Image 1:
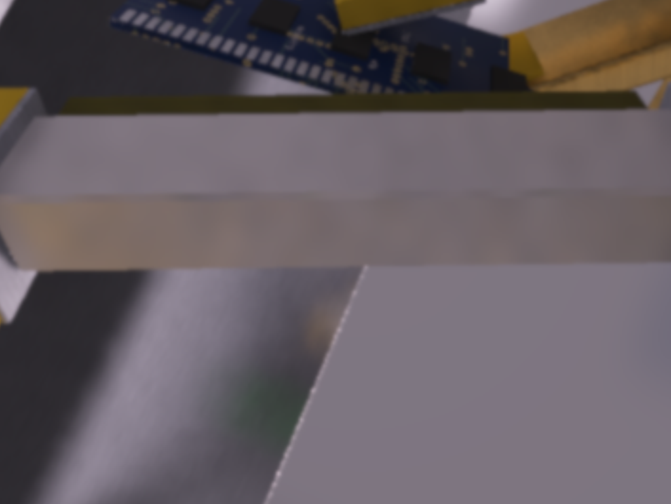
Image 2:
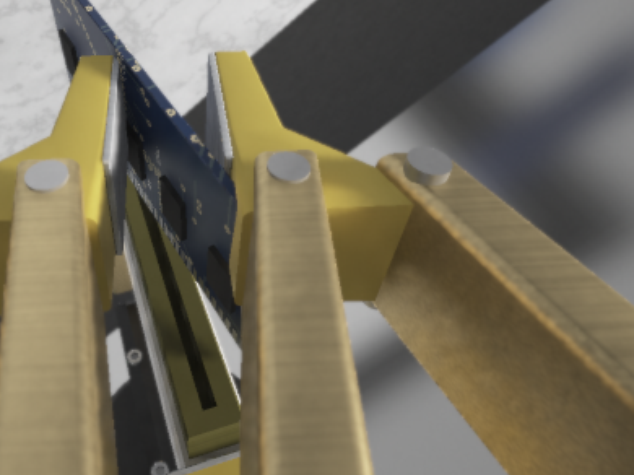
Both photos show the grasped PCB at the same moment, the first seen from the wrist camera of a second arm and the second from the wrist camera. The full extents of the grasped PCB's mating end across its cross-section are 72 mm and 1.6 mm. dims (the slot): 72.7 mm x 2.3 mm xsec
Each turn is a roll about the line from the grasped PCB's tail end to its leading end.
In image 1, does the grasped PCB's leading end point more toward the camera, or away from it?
Toward

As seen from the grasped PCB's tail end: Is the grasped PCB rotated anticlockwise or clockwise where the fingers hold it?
Anticlockwise

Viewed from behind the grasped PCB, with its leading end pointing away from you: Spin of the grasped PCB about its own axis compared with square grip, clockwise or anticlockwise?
Anticlockwise

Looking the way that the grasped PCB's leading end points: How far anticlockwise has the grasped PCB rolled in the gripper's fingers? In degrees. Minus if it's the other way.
+27.7

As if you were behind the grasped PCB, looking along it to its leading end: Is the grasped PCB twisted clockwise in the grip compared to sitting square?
No
